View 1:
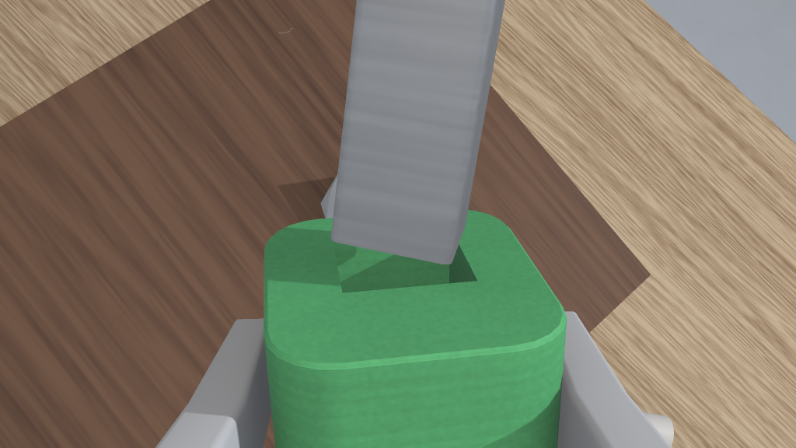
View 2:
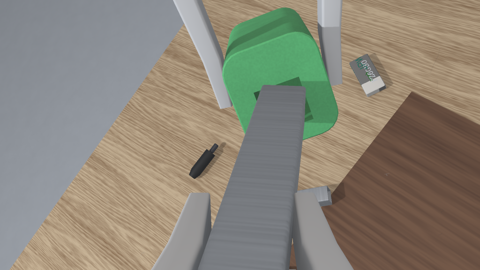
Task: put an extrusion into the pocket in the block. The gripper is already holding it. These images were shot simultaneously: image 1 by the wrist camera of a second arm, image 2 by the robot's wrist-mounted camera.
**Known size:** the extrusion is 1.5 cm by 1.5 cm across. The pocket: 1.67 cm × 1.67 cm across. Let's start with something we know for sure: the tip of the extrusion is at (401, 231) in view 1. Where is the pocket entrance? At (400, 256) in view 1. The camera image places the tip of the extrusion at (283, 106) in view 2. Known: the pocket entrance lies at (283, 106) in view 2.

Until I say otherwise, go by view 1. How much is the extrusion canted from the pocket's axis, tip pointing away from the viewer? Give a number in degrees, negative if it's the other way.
-1.9

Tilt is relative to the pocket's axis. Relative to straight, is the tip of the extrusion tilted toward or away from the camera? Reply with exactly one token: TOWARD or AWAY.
TOWARD

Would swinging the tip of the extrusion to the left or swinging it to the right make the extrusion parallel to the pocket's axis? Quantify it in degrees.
right, 8.7°

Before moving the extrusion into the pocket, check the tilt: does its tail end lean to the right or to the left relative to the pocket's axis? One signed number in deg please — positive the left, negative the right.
-8.7

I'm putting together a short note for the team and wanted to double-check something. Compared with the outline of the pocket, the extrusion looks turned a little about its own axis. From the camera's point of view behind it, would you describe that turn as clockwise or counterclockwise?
Clockwise

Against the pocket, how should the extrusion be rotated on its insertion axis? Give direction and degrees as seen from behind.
Anticlockwise 20.2°

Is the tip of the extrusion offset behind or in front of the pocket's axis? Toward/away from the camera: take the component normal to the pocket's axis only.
in front

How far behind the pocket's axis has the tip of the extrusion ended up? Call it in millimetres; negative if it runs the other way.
-1.6
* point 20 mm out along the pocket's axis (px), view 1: (397, 108)
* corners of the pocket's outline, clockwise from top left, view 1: (332, 235), (449, 226), (477, 280), (342, 293)
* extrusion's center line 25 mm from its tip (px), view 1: (430, 33)
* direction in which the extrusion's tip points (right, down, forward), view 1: [-0.13, 0.92, 0.37]
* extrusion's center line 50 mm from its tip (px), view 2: (267, 181)
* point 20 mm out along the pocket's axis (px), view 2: (287, 126)
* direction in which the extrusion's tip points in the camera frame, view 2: [0.16, -0.43, 0.89]
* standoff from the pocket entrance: 4.5 mm
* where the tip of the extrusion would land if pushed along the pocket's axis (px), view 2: (282, 101)
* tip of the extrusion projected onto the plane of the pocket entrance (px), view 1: (402, 262)

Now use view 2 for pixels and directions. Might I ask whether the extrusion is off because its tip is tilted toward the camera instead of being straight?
Yes

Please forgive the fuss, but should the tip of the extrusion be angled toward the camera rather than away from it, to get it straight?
No
